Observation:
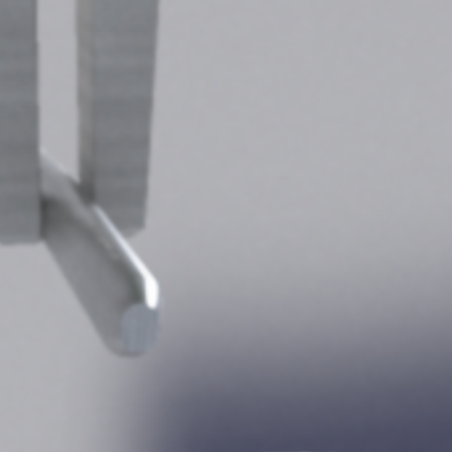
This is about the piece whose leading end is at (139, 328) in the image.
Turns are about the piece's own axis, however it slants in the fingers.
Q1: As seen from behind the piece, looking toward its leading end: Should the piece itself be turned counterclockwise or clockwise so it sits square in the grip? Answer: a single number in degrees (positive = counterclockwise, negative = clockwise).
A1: -4
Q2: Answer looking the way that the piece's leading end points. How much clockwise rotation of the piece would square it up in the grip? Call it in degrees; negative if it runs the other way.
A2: 4
